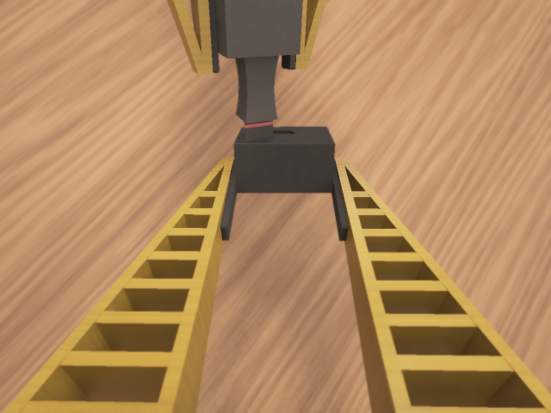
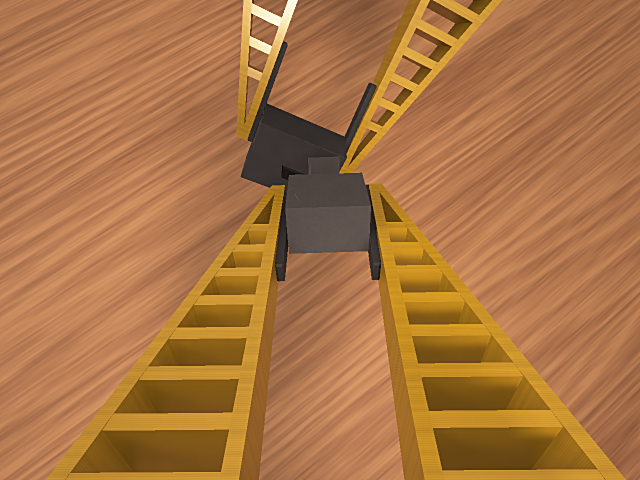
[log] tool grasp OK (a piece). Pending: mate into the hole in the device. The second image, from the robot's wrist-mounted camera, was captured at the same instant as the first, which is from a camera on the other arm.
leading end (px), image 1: (256, 137)
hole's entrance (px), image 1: (280, 132)
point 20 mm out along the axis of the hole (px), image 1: (280, 66)
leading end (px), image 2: (323, 162)
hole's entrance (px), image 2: (293, 176)
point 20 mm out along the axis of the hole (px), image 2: (289, 210)
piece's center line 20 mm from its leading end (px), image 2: (325, 188)
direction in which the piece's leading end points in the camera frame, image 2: [-0.02, -0.53, 0.85]
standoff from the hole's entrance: 1 mm
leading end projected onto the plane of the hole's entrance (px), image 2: (323, 161)
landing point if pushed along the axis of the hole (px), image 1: (256, 139)
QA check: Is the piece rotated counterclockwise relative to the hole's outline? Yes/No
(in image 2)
Yes
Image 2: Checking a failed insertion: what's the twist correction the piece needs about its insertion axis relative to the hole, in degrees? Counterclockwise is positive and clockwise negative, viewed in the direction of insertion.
-26°
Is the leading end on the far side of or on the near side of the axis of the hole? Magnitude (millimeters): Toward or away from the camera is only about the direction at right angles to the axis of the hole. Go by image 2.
6 mm to the near side
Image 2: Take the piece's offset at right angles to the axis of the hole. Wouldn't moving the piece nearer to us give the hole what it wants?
No
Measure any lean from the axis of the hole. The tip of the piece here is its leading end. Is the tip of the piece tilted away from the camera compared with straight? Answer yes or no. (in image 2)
yes
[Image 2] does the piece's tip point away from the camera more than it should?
yes
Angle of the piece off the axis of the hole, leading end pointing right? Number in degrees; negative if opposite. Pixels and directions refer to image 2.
-1
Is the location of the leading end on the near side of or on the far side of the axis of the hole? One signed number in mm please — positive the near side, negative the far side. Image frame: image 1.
9
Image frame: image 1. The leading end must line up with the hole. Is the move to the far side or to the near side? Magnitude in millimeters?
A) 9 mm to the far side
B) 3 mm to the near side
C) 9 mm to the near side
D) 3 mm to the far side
A
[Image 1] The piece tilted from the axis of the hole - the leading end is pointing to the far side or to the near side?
far side
